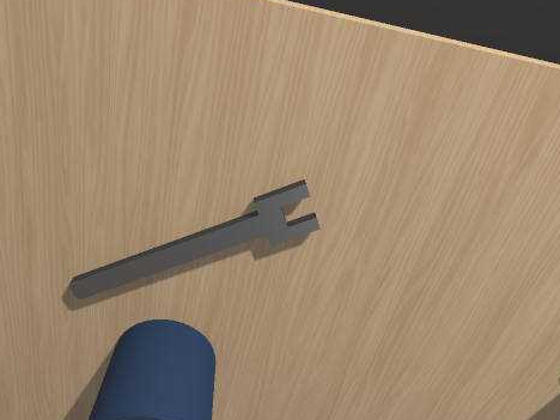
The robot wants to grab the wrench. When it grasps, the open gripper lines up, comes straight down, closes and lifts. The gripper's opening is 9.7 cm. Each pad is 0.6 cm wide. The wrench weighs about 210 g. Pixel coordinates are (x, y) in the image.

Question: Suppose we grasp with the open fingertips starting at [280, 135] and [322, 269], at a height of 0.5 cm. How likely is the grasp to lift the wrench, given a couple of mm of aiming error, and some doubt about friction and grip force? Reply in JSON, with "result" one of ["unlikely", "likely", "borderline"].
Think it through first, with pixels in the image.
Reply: Way in: clear.
The fingers overlap it by 0.4 cm from their tips.
Width at the pads: 3.2 cm
Once gripped, the pads press on it head-on.
Weight: about 210 g
Center of mass: [197, 245], 7.5 cm horizontally from the middle of where it's gripped
The pads can hold that.
Answer: {"result": "likely"}
